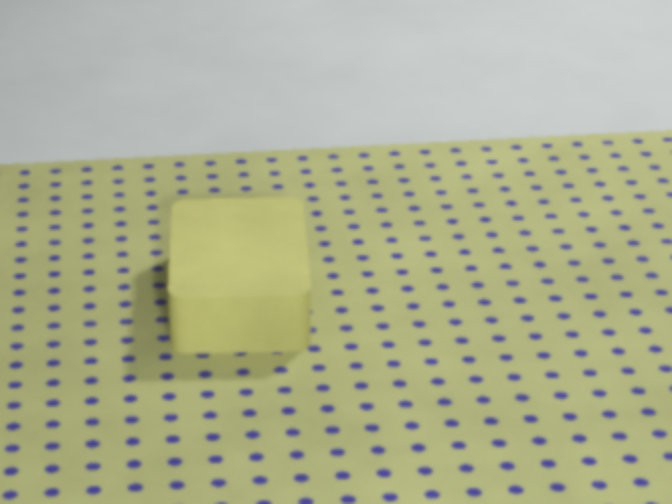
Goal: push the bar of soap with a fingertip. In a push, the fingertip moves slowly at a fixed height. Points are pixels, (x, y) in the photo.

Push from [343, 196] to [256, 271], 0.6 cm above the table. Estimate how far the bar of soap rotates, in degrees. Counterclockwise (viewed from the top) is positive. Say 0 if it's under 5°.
0
